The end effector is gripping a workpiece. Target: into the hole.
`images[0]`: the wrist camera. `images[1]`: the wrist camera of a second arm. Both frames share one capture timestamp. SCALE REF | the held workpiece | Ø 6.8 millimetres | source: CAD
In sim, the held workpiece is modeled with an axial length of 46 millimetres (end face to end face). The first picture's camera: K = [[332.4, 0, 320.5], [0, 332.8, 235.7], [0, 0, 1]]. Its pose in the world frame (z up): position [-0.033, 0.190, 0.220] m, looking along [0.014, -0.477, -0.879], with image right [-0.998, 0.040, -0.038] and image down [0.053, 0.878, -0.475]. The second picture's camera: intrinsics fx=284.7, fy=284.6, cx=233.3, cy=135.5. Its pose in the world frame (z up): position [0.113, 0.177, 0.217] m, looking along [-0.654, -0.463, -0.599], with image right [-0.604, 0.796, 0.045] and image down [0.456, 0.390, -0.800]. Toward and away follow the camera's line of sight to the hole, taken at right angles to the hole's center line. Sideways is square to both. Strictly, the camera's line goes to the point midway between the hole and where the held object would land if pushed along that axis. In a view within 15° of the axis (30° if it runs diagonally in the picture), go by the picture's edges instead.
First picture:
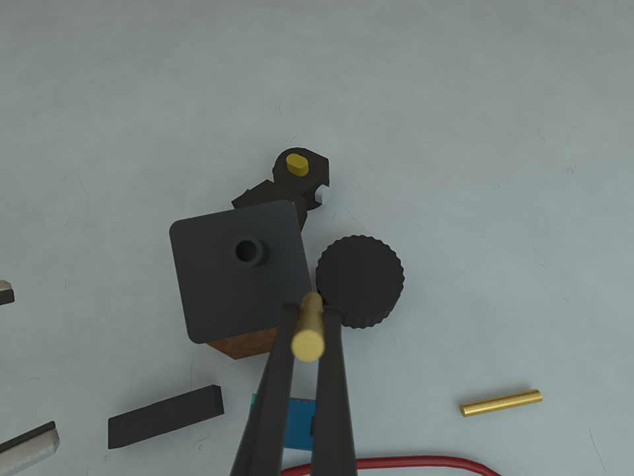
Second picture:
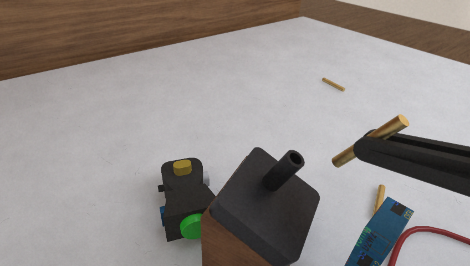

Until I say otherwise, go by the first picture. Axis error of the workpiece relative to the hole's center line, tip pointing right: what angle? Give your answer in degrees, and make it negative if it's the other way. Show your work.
Tip at [312, 301]
30 mm back along its center line: [310, 325]
If it were straight, that would be at [315, 314]
The difference has a component of 5.6 px left
At about 3.79 px/mm, that's 5.6 / 3.79 = 1.5 mm
Its tail end leans asin(1.5 / 30) = 3° that way, so its tip points right
Final answer: 3
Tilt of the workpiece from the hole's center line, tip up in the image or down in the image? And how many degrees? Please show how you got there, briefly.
Tip at [312, 301]
30 mm back along its center line: [310, 325]
If it were straight, that would be at [315, 314]
The difference has a component of 10.8 px down in the image
At about 3.86 px/mm, that's 10.8 / 3.86 = 2.8 mm
Its tail end leans asin(2.8 / 30) = 5° that way, so its tip points up in the image
Final answer: 5° up
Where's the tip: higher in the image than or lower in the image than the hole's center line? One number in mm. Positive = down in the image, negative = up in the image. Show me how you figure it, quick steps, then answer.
Tip at [312, 301], hole at [246, 250]
Gap along the axis ≈ 0.5 mm
Pushed straight in, it lands at [312, 301]
Its miss has a component of 50.4 px down in the image
Scale that way ≈ 2.83 px/mm
Offset = 50.4 / 2.83 = 17.8 mm
Final answer: 17.8
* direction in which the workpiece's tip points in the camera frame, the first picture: [0.00, -0.02, 1.00]
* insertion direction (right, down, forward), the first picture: [-0.05, 0.08, 1.00]
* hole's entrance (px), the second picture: [295, 158]
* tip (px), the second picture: [336, 162]
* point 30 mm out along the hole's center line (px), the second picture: [330, 124]
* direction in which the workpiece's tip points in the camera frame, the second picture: [-0.44, 0.51, 0.74]
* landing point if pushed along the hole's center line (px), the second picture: [335, 163]
